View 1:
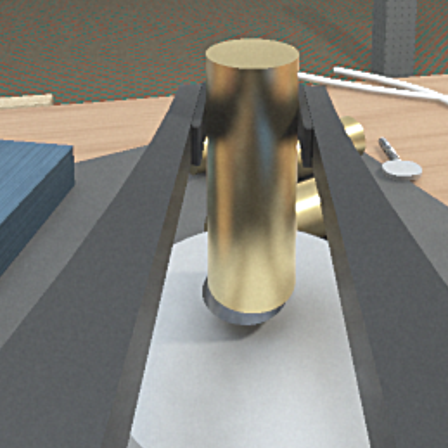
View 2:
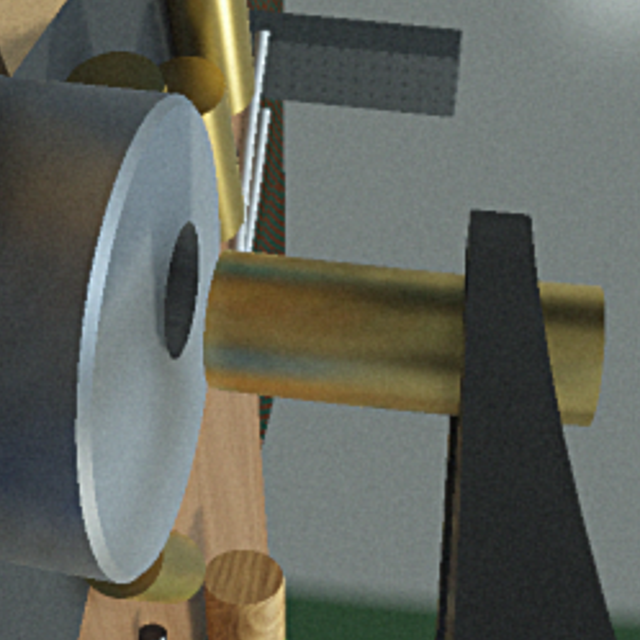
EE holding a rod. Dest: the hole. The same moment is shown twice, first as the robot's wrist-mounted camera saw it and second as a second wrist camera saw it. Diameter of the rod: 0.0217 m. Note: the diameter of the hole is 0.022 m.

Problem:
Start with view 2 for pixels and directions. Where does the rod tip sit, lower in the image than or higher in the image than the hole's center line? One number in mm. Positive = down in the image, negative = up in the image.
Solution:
4

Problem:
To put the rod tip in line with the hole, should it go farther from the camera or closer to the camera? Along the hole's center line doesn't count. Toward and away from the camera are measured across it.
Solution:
farther

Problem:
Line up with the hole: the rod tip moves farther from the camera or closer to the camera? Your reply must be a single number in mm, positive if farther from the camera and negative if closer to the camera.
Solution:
3
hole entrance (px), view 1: (244, 289)
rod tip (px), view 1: (251, 277)
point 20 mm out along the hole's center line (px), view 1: (245, 217)
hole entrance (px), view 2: (182, 290)
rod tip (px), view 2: (219, 319)
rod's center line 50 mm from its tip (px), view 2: (545, 352)
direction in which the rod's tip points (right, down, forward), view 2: [-1.00, -0.09, -0.01]
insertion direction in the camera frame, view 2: [-1.00, -0.10, -0.01]
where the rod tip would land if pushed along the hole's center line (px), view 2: (175, 313)
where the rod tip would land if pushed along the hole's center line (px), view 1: (251, 303)
